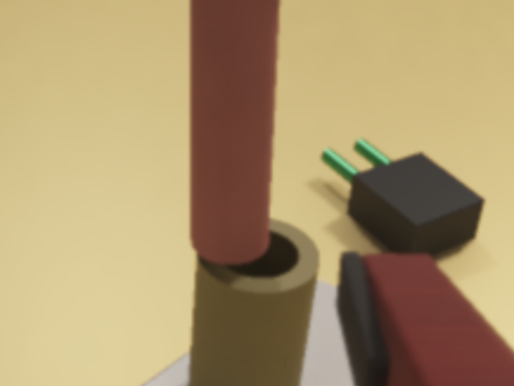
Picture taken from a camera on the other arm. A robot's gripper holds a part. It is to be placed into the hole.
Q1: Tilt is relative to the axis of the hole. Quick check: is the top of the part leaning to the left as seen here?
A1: Yes.

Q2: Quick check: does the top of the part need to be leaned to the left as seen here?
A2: No.

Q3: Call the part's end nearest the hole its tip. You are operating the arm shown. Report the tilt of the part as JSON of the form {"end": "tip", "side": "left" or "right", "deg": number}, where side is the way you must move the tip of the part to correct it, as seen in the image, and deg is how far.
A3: {"end": "tip", "side": "left", "deg": 3}

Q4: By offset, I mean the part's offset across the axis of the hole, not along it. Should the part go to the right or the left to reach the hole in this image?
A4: The right
